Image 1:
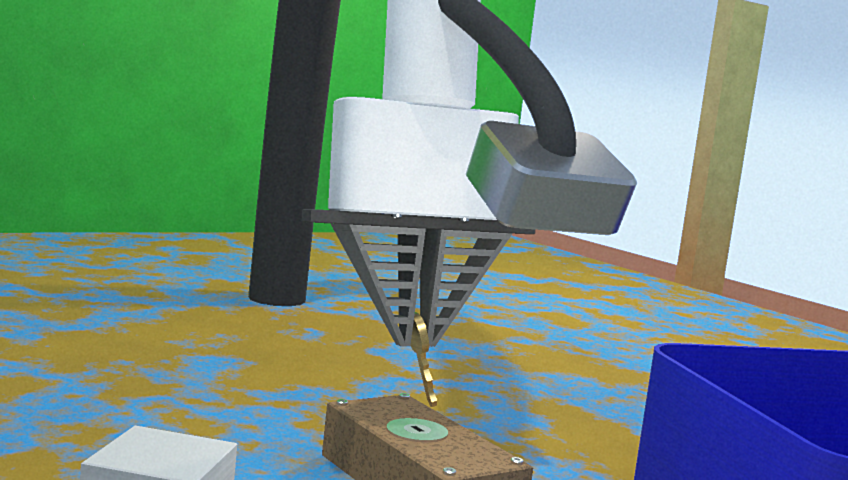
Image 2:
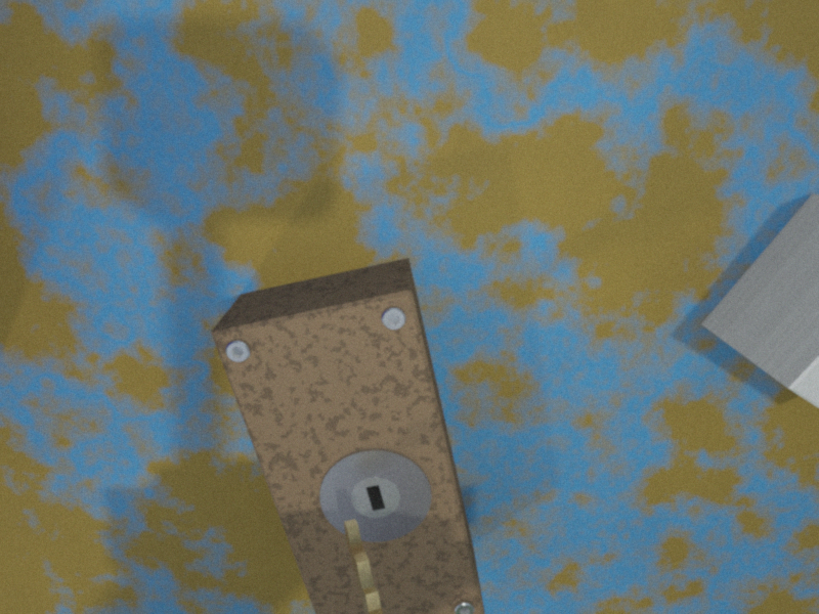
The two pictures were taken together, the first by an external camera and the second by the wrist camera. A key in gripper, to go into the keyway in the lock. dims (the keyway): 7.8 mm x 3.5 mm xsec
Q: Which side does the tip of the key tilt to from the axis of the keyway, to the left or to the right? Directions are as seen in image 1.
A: right
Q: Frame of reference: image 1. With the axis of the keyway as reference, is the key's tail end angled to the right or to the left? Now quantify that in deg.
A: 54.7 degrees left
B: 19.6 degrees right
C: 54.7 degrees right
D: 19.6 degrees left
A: D
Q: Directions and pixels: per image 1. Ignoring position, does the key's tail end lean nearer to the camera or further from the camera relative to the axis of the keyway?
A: further
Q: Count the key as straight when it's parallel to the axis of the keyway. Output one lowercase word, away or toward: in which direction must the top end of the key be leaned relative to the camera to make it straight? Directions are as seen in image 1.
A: toward
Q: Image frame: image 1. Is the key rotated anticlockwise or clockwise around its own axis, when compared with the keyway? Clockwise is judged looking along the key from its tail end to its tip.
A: clockwise
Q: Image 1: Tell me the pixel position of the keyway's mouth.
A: [417, 428]
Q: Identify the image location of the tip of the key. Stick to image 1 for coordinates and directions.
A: [433, 406]
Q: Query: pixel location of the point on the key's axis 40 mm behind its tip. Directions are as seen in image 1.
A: [414, 325]
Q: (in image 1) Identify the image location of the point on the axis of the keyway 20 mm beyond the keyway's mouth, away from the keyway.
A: [422, 388]
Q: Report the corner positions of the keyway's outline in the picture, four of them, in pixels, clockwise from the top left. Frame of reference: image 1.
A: [410, 426], [415, 425], [425, 431], [419, 432]
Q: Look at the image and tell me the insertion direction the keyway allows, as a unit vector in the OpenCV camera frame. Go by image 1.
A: [-0.11, 0.98, 0.16]
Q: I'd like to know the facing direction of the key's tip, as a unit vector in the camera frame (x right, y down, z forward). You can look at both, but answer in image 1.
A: [0.22, 0.97, 0.10]
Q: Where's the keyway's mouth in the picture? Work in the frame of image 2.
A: [375, 497]
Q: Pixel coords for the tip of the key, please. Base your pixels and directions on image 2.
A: [349, 523]
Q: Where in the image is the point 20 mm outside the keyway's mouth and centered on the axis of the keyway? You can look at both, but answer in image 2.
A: [372, 555]
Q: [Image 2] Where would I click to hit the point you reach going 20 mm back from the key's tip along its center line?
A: [370, 598]
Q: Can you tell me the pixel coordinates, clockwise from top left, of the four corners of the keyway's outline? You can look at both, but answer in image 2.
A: [365, 487], [378, 484], [385, 508], [372, 510]
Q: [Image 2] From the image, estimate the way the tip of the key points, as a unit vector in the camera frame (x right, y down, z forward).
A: [-0.31, -0.49, 0.81]
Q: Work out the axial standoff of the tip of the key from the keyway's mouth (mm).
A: 12.2 mm
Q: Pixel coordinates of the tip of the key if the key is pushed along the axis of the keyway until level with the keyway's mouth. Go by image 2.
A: [353, 490]
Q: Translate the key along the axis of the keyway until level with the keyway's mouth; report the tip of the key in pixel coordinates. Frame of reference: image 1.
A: [430, 430]
